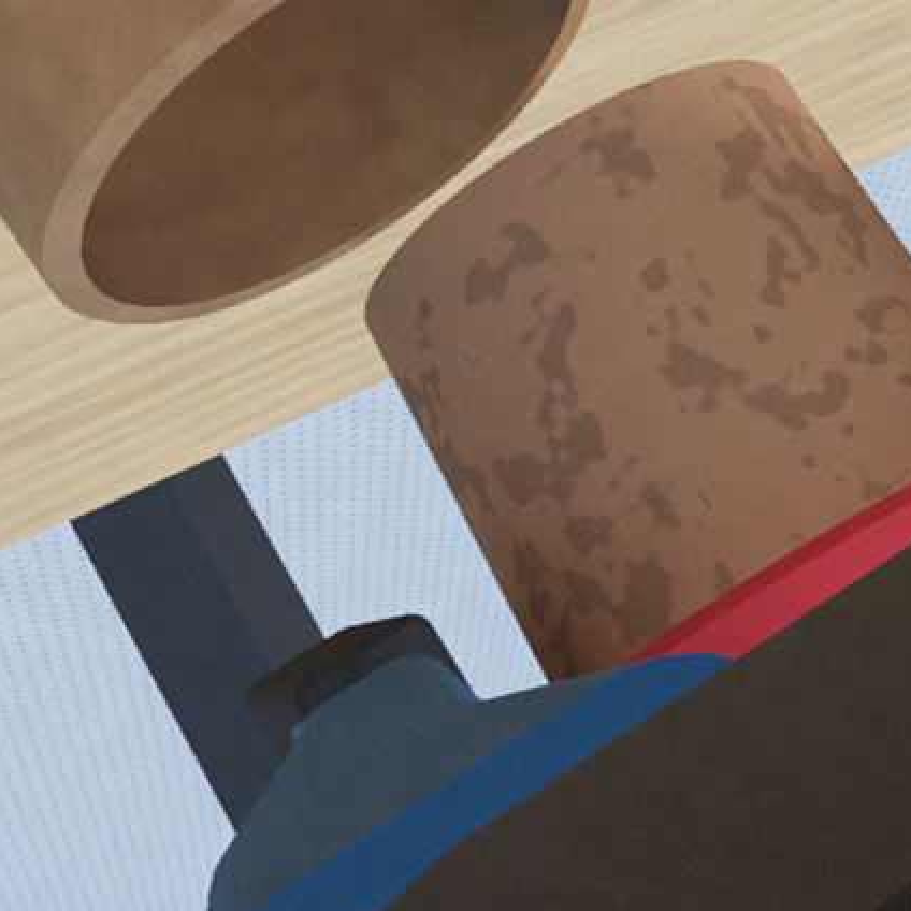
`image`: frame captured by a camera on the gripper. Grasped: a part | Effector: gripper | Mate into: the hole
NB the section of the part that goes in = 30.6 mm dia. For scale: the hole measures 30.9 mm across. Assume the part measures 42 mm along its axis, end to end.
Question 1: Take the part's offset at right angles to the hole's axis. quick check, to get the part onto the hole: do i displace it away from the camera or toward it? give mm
toward the camera, 12.8 mm
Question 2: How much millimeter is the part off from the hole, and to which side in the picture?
8.2 mm to the right
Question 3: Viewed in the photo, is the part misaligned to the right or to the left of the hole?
Right
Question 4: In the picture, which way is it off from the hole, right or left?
right
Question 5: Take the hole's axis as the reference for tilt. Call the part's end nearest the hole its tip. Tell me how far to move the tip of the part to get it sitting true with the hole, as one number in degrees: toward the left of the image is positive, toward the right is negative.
5°
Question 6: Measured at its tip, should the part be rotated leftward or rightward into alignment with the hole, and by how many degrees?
Leftward, 5°
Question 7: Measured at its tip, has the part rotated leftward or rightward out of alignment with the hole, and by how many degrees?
Rightward, 5°
